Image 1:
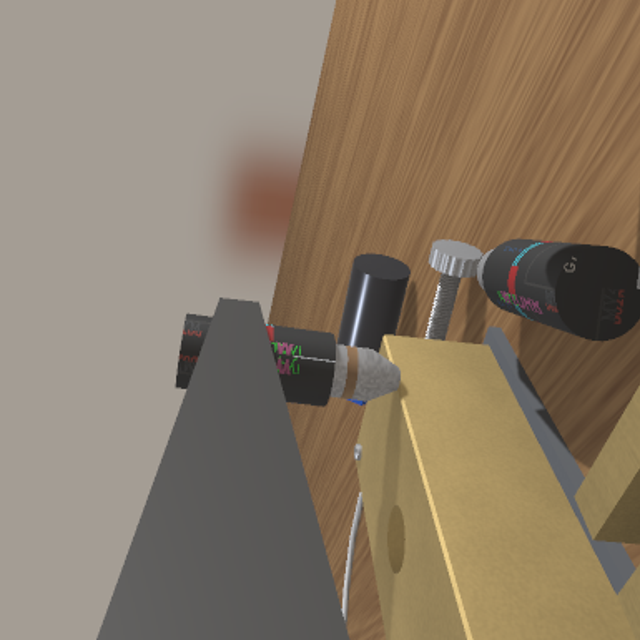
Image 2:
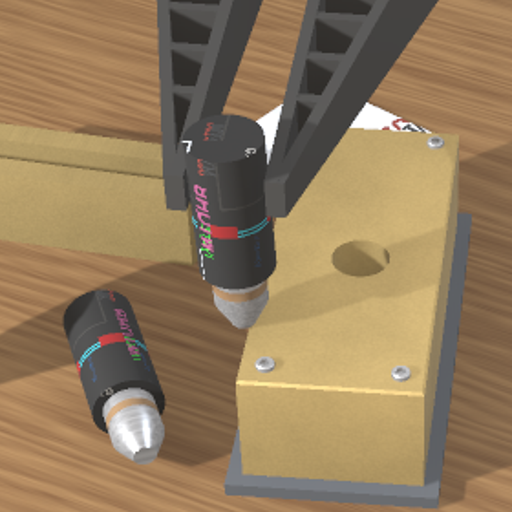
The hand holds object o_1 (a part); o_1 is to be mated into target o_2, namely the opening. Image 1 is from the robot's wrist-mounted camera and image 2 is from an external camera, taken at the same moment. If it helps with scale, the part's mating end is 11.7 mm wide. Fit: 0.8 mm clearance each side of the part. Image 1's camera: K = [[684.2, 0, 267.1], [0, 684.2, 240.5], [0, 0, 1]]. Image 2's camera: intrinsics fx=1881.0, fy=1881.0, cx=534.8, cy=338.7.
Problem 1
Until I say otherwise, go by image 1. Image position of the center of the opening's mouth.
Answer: (395, 538)
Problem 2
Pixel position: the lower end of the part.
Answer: (397, 378)
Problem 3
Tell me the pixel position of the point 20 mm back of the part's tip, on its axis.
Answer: (310, 367)
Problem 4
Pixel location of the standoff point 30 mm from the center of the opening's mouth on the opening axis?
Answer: (254, 526)
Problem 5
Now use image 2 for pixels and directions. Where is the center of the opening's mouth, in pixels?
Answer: (360, 258)
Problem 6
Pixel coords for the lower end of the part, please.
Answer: (244, 320)
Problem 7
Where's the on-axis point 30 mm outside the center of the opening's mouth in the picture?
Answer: (358, 151)
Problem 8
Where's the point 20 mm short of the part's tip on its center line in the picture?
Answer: (236, 250)
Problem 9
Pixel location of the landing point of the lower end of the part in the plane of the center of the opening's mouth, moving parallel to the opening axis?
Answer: (244, 321)
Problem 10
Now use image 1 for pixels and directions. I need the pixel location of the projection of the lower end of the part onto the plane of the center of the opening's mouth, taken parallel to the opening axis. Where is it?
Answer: (398, 378)
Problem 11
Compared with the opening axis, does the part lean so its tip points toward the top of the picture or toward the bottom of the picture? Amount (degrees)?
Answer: down, 2°
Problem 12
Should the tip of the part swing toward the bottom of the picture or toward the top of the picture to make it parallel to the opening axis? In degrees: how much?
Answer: up, 2°
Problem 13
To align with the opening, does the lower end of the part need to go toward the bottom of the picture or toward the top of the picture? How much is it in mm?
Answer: down, 33 mm
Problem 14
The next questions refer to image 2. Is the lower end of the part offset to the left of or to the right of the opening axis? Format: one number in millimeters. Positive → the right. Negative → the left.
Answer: -27
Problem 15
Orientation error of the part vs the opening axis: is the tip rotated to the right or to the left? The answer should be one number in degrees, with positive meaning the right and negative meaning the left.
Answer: 2
